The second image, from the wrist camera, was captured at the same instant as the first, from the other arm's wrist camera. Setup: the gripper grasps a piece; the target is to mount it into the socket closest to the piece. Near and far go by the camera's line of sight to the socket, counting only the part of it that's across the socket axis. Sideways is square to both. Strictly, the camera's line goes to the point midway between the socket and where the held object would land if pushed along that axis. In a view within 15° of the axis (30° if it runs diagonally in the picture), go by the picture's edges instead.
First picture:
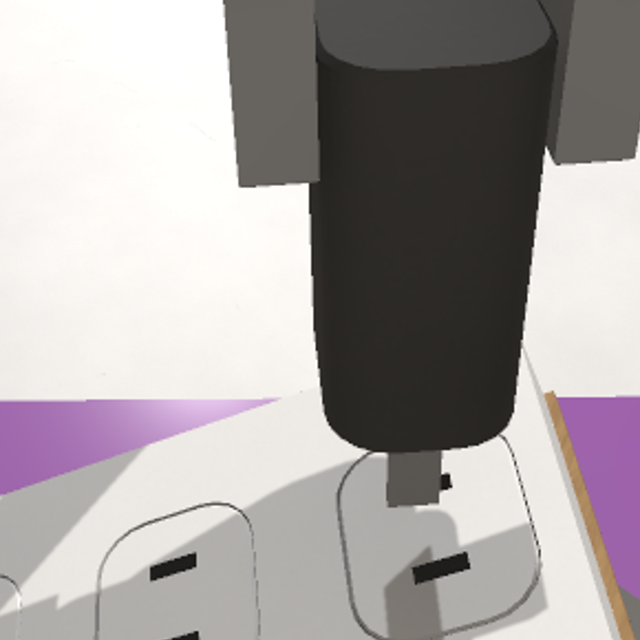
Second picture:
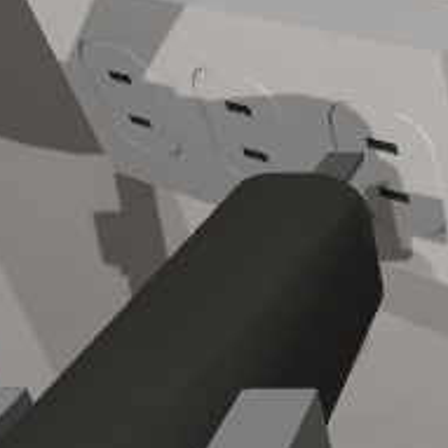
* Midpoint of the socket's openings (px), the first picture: (432, 527)
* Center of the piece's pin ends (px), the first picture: (405, 466)
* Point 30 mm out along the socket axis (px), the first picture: (352, 391)
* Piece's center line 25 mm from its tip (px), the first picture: (410, 313)
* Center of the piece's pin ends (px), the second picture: (352, 184)
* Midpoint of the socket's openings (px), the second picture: (388, 171)
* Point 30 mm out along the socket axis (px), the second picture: (264, 291)
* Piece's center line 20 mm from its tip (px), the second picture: (301, 262)
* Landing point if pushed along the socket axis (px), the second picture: (383, 155)
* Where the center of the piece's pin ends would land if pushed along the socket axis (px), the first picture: (426, 502)
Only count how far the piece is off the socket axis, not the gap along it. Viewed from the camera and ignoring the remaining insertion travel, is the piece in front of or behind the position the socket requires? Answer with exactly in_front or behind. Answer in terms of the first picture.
behind
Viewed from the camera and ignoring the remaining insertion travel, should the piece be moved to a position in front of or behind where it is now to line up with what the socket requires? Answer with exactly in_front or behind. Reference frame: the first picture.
in_front
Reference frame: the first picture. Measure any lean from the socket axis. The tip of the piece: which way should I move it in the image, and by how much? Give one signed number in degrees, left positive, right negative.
-22°
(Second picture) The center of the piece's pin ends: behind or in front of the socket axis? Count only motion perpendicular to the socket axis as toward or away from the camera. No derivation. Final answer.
In front
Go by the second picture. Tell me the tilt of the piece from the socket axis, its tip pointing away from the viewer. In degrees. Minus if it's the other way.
+19
